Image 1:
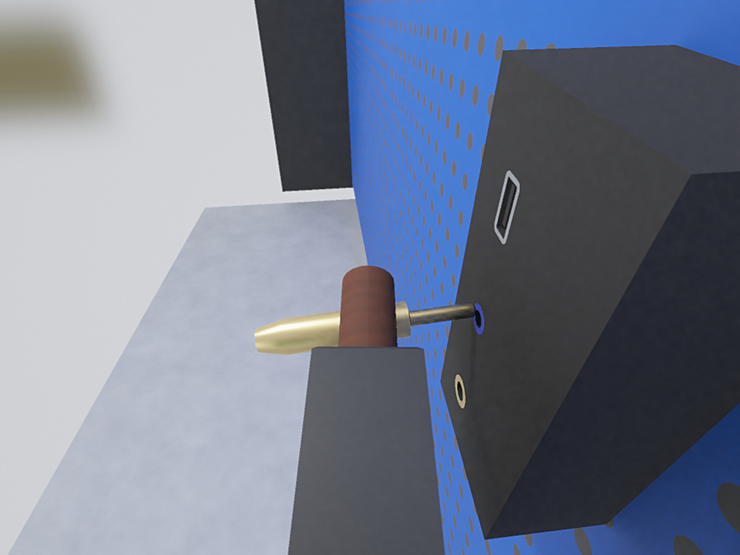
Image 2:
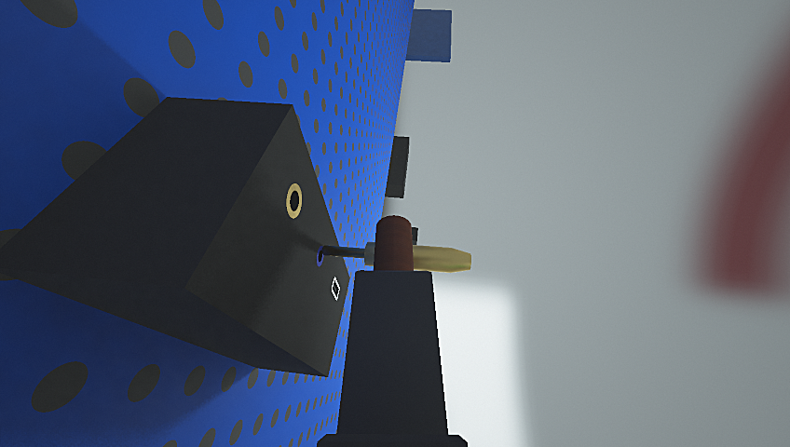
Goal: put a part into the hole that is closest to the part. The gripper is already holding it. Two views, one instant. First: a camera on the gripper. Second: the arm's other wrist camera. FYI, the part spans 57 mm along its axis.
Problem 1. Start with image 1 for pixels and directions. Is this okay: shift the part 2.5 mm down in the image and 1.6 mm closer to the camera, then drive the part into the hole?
Not yet. Tilt the part's rear end 3° up in the image and 2° closer to the camera, pivoting on its tip. Then make that move, and guide it straight in.
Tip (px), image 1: [474, 309]
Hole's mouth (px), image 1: [478, 318]
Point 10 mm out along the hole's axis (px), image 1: [440, 322]
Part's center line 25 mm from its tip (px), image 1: [380, 323]
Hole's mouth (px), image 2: [320, 256]
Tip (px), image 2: [323, 250]
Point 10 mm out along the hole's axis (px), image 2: [345, 258]
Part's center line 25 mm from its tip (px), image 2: [384, 255]
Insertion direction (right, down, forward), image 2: [-0.99, -0.09, 0.07]
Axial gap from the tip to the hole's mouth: 0.2 mm
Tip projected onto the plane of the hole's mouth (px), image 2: [322, 250]
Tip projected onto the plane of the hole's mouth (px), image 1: [475, 309]

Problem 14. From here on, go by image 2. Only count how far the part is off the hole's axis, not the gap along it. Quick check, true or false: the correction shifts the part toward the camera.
True

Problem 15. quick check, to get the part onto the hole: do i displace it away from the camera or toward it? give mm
toward the camera, 1.8 mm
